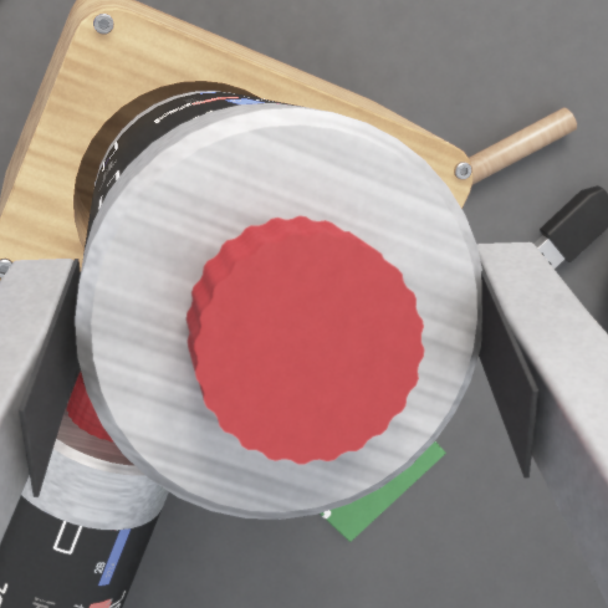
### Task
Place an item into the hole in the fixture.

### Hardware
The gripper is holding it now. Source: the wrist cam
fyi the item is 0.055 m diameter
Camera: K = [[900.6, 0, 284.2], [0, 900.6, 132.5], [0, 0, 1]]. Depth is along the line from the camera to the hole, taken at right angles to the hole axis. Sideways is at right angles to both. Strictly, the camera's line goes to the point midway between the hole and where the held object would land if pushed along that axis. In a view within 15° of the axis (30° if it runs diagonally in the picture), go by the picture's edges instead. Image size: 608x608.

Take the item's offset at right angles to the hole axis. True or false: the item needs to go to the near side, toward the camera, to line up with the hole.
False
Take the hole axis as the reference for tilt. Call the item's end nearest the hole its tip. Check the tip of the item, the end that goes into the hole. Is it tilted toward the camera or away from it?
Away from it
